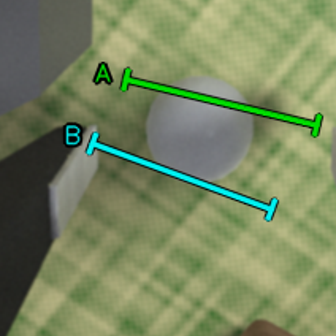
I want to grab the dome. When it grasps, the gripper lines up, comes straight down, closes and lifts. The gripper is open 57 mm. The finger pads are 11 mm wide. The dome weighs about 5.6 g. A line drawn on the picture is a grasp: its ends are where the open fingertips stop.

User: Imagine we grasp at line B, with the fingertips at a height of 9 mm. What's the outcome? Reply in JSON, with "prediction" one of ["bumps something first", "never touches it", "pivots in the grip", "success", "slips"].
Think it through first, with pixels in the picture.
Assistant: Open fingertips: (92, 143) and (271, 209)
Way in: clear.
The fingers overlap it by 6 mm from their tips.
They meet a corner or a slope.
That's too steep for friction to hold.
Answer: {"prediction": "slips"}
